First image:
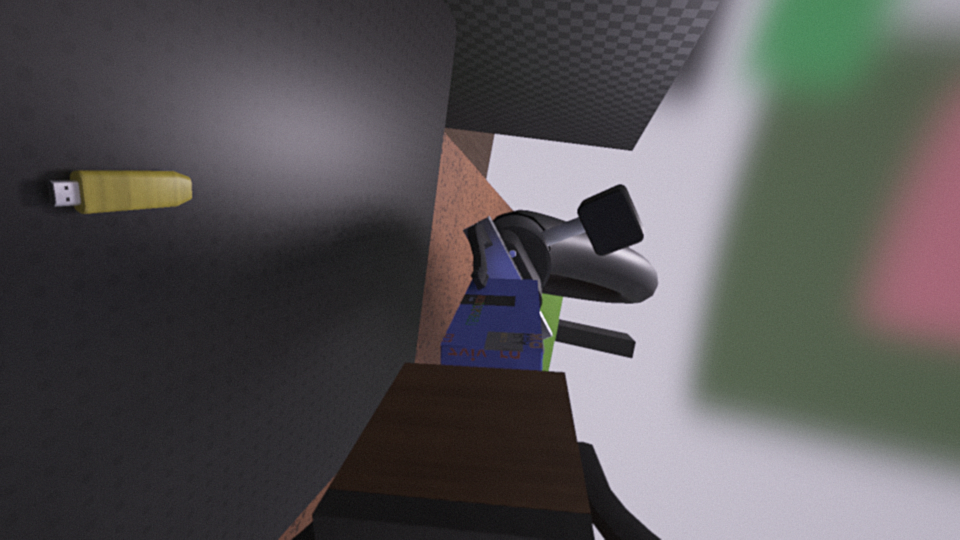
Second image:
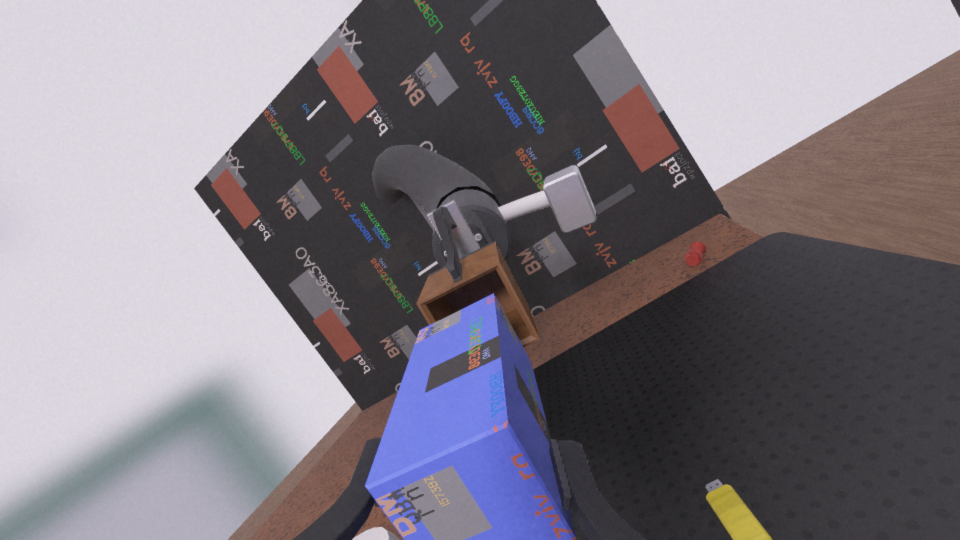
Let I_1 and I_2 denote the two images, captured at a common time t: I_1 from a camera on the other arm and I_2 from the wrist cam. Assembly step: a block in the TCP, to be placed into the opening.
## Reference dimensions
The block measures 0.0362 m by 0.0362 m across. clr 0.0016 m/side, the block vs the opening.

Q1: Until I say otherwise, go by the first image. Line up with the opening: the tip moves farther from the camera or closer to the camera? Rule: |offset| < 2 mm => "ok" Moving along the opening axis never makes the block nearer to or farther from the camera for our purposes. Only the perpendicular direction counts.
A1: ok
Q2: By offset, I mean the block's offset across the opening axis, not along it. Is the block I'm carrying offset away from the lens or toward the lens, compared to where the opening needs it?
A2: It's offset away from the lens.
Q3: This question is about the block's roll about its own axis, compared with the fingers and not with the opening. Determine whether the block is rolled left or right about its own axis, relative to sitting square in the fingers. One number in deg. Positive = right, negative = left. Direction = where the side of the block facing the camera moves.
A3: 29
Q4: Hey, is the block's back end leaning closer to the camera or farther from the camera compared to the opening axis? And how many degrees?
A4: 0°
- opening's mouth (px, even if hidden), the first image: (482, 436)
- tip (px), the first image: (490, 394)
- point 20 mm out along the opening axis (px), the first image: (488, 398)
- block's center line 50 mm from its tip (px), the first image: (499, 336)
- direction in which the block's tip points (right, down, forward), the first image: [-0.11, 0.26, -0.96]
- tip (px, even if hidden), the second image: (476, 345)
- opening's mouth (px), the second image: (479, 321)
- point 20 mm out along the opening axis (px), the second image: (479, 338)
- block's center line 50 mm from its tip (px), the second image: (474, 414)
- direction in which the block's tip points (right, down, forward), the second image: [0.00, -0.26, 0.97]
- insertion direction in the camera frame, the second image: [0.00, -0.26, 0.96]
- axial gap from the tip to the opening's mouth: 25.4 mm
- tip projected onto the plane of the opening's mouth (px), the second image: (476, 323)
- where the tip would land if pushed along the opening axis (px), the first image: (482, 440)
